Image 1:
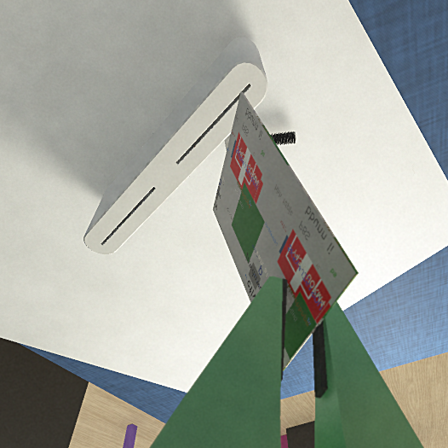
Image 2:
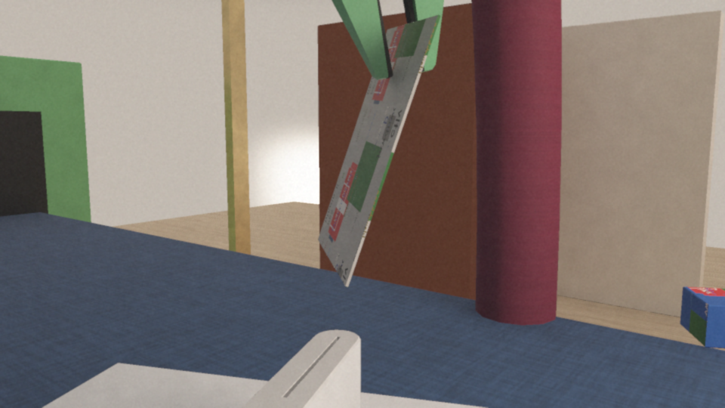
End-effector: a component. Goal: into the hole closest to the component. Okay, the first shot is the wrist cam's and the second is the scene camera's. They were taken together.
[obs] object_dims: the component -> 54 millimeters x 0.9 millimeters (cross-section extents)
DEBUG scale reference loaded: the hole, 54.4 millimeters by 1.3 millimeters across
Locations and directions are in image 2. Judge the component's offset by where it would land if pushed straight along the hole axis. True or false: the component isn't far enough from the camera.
False
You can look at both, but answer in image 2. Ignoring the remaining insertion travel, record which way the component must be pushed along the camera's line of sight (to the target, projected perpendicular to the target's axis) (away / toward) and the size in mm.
Toward, 3.9 mm
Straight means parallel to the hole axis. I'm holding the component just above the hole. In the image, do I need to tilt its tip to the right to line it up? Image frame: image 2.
Yes
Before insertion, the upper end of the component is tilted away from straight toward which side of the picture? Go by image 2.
Right
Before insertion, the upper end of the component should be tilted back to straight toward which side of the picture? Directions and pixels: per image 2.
Left
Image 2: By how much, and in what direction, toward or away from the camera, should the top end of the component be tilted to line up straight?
2° away from the camera
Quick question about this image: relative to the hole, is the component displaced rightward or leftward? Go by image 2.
It's displaced rightward.
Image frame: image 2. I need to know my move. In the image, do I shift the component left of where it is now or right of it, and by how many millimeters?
Left of it, 6.0 mm
